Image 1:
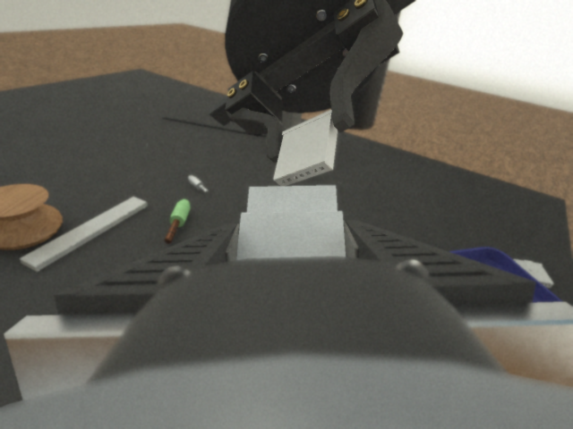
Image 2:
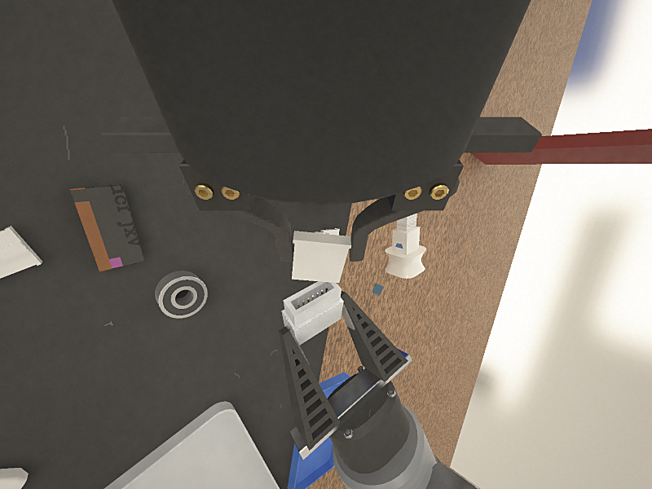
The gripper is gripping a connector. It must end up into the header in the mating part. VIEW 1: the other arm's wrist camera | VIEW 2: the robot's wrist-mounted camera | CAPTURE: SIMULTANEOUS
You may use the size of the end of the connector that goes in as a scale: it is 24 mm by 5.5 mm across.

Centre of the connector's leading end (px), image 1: [301, 175]
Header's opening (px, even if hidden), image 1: [293, 195]
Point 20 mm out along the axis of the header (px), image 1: [293, 154]
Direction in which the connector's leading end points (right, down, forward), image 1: [-0.16, 0.83, -0.53]
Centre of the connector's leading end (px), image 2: [315, 277]
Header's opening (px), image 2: [312, 294]
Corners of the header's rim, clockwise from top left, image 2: [290, 301], [328, 280], [334, 287], [296, 309]
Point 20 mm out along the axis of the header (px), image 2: [312, 271]
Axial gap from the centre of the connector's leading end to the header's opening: 10.9 mm
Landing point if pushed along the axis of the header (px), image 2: [315, 289]
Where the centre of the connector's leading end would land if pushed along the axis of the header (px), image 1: [301, 198]
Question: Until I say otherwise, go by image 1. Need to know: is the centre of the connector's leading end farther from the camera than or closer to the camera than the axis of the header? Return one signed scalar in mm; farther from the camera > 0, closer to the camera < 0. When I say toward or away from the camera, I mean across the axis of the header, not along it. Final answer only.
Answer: 1.9
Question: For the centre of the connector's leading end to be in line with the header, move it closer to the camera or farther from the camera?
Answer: Closer
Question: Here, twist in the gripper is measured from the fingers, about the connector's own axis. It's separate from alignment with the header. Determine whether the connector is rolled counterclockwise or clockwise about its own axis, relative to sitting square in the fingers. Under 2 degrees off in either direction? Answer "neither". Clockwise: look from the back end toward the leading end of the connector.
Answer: neither
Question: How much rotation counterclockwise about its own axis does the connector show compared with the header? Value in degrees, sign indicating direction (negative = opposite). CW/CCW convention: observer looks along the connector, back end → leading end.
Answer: -34.2
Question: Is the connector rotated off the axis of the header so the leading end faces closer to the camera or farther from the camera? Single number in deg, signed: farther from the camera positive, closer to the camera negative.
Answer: 0.6
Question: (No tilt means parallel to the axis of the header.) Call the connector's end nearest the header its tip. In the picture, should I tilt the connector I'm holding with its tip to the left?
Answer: No
